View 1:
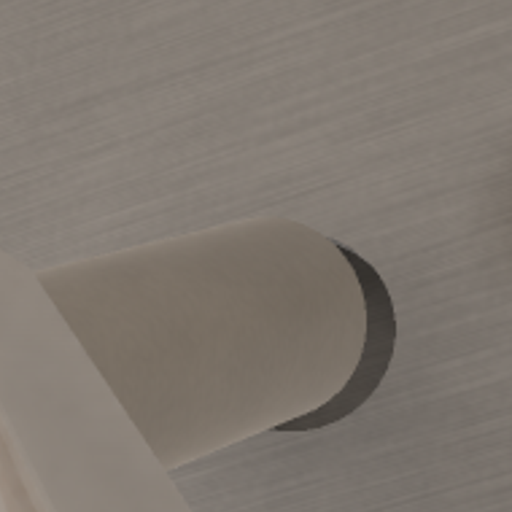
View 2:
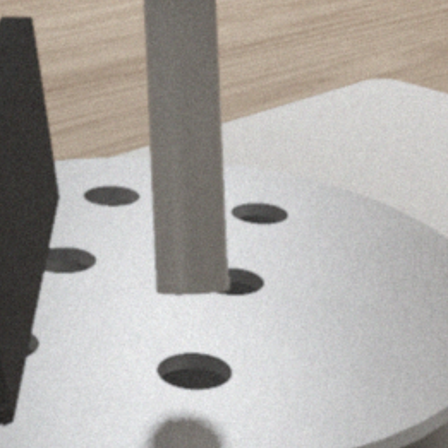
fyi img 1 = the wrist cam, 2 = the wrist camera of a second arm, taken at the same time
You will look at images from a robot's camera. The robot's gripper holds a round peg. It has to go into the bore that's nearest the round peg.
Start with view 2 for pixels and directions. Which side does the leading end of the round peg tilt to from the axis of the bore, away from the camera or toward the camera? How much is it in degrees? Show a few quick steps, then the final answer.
If it were straight, the round peg would be seen about 64° from end-on
It's seen about 83° from end-on
Its back end leans 83 - 64 = 19° away from the camera, so its leading end points toward the camera
Final answer: toward, 19 degrees

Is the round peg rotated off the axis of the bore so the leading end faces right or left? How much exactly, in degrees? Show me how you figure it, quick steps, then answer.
Leading end at (192,290)
50 mm back along its center line: (182,57)
If it were straight, that would be at (204,65)
The difference has a component of 23.3 px left
At about 4.83 px/mm, that's 23.3 / 4.83 = 4.8 mm
Its back end leans asin(4.8 / 50) = 6° that way, so its leading end points right
Final answer: right, 6 degrees

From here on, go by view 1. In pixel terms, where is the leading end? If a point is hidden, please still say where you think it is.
(268,318)

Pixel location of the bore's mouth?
(293,332)

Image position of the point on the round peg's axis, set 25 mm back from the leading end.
(127,365)

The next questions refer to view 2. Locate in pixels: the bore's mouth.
(194,370)

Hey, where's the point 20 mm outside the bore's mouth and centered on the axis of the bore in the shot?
(199,288)

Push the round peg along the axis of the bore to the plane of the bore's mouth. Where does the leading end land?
(188,370)

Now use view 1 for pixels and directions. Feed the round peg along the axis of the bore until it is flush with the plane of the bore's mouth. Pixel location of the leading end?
(301,345)
